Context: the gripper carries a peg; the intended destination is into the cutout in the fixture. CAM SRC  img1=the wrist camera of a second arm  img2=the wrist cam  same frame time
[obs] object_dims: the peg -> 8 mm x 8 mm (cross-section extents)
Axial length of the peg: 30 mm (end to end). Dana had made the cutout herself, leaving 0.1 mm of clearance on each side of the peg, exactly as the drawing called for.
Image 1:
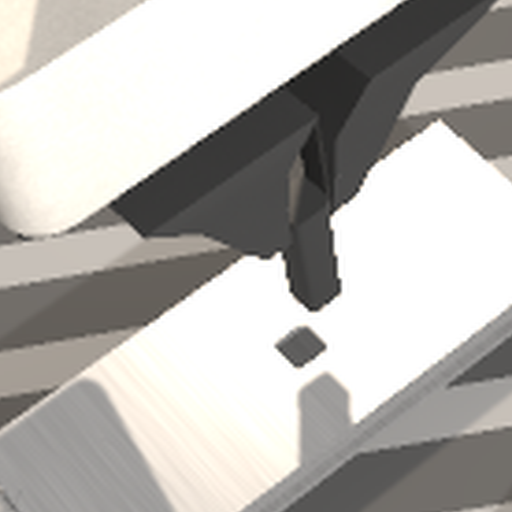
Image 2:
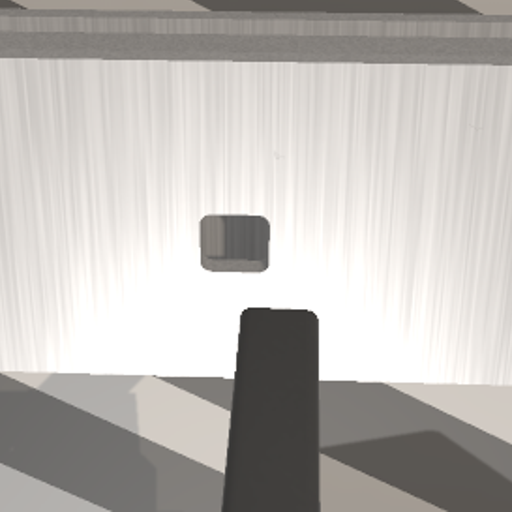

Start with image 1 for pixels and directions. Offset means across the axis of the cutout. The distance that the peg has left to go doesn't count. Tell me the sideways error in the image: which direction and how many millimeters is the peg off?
Right, 4.2 mm

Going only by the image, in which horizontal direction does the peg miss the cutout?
Rightward

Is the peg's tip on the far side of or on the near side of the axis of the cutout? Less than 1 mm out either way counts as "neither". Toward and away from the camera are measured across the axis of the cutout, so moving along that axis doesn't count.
far side

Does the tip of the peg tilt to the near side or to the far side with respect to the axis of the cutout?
far side

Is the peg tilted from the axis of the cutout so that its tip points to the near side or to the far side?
far side

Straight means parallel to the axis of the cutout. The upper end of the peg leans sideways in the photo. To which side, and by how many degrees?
Left, 2°

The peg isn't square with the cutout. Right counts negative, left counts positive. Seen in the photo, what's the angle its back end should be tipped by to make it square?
-2°

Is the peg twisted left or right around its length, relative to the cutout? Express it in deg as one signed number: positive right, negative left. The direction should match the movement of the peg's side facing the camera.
1
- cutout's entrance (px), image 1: x=300, y=346
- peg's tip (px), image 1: x=315, y=290
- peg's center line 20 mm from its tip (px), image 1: x=305, y=233
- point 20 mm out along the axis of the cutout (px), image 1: x=293, y=292
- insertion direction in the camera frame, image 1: [0.07, 0.48, 0.87]
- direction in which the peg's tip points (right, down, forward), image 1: [0.10, 0.45, 0.89]
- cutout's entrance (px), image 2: x=234, y=243
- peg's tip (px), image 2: x=279, y=339
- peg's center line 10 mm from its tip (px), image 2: x=275, y=419
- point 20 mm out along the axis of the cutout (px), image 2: x=228, y=375
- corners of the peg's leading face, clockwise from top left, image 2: x=240, y=306, x=318, y=310, x=317, y=371, x=241, y=367
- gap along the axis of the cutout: 15.1 mm
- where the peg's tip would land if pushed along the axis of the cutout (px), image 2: x=277, y=244
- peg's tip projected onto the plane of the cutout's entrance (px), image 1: x=320, y=331
